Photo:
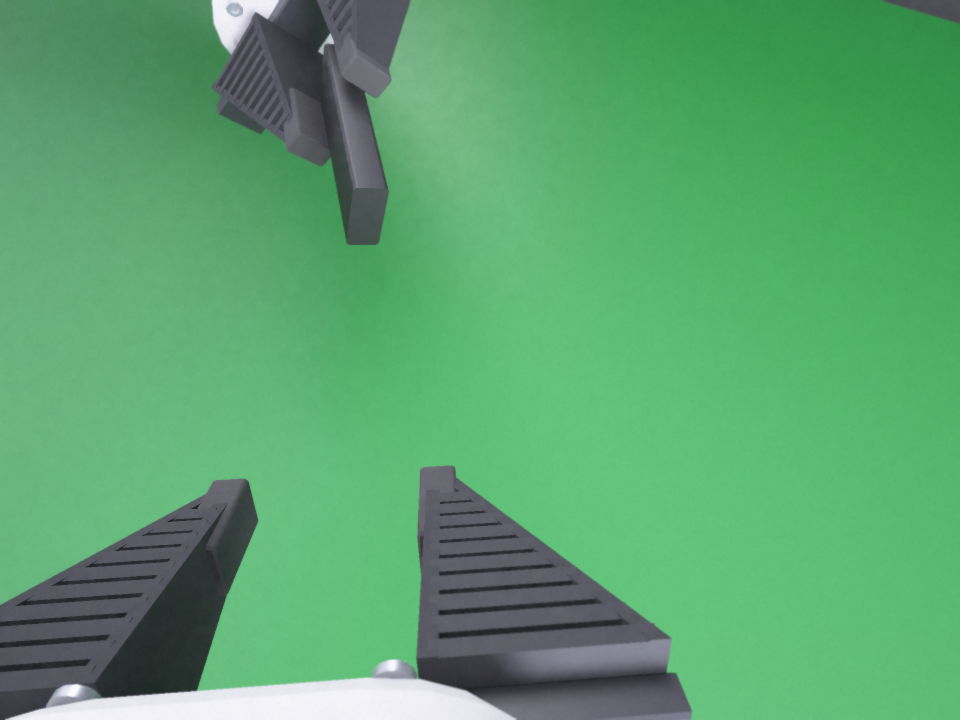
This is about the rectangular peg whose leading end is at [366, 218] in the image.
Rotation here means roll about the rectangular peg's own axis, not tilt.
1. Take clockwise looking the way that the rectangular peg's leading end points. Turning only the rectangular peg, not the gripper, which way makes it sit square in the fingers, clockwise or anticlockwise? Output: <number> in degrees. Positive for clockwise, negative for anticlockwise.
-29
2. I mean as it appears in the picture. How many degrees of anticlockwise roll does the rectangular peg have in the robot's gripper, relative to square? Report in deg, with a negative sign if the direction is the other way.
29
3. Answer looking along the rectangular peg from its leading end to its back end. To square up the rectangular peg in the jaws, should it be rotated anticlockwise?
no
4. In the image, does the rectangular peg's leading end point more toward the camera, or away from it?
toward
